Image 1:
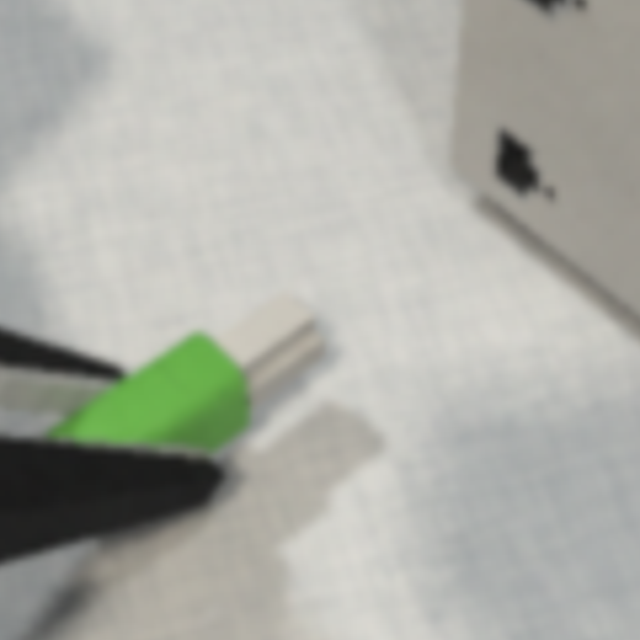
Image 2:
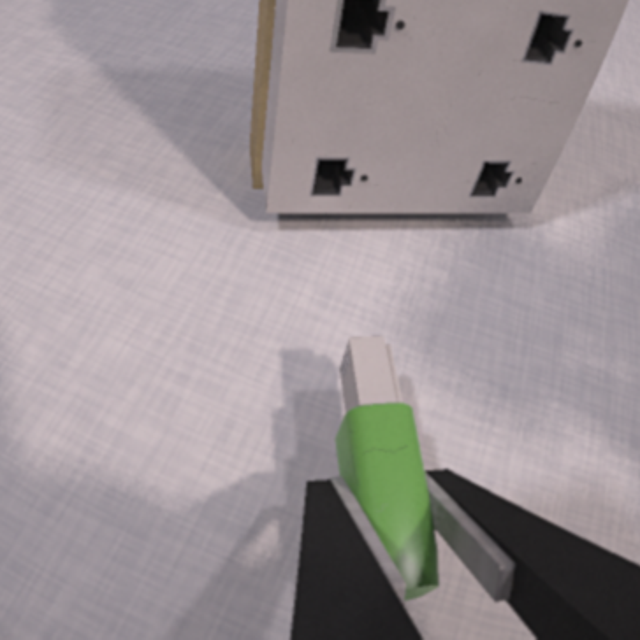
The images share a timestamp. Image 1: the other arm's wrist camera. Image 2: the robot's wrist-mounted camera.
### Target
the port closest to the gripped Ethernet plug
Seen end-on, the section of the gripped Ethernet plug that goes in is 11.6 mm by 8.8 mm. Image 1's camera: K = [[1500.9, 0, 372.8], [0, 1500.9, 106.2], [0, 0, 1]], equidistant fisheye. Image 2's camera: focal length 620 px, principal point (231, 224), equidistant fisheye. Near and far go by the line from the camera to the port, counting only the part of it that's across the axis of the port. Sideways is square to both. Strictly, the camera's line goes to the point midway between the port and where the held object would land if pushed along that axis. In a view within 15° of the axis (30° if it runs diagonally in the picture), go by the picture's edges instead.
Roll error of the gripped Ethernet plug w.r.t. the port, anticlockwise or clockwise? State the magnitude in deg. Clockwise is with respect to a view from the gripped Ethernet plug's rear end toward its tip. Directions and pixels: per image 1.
1° anticlockwise
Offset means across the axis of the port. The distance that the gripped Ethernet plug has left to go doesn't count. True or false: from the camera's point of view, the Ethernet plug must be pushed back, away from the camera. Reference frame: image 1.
False
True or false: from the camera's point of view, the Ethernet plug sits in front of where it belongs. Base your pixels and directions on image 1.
False
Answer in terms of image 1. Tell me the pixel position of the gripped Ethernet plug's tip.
(301, 325)
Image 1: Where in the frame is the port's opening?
(513, 163)
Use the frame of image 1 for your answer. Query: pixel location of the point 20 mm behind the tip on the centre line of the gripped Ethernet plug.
(198, 397)
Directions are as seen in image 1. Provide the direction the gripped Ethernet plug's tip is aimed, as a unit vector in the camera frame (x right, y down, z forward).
[0.74, -0.47, 0.49]
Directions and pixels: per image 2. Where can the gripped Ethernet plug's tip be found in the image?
(360, 352)
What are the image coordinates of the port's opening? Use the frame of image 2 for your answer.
(329, 177)
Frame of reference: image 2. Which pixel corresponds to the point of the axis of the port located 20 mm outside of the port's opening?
(342, 241)
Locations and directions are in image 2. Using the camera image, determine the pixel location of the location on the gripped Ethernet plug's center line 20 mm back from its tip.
(376, 447)
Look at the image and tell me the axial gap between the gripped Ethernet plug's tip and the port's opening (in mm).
46.3
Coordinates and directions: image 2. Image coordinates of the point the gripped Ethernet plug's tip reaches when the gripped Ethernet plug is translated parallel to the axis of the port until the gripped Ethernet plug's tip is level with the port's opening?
(328, 182)
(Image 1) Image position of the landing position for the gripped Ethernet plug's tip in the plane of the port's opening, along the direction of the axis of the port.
(512, 170)
